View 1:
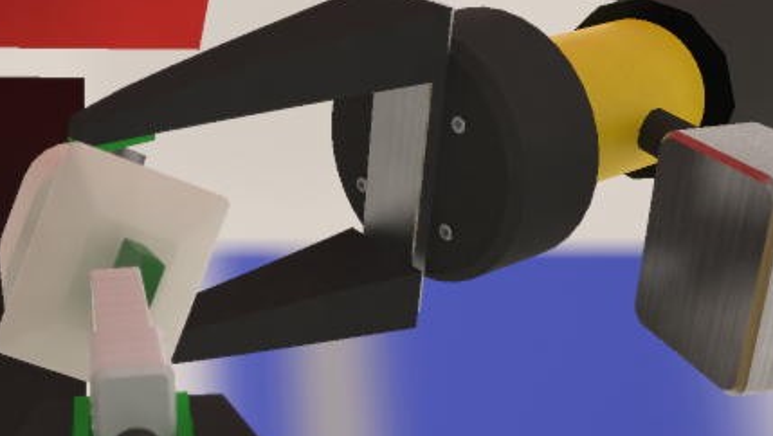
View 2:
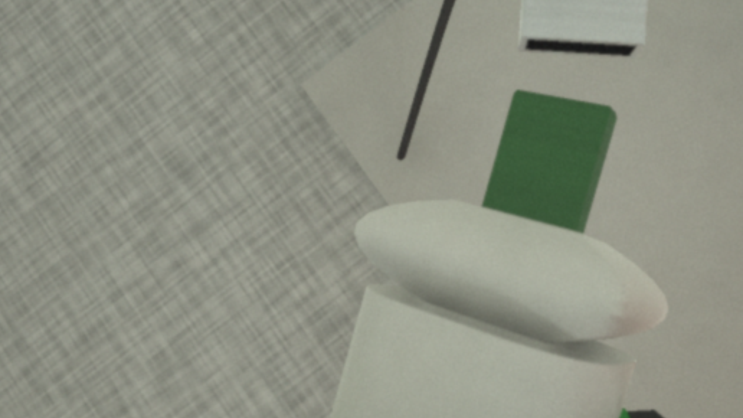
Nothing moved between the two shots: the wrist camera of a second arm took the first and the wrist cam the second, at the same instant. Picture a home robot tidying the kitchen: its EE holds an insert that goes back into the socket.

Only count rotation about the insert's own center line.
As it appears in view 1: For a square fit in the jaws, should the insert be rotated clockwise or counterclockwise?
counterclockwise
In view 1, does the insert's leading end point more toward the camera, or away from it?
toward
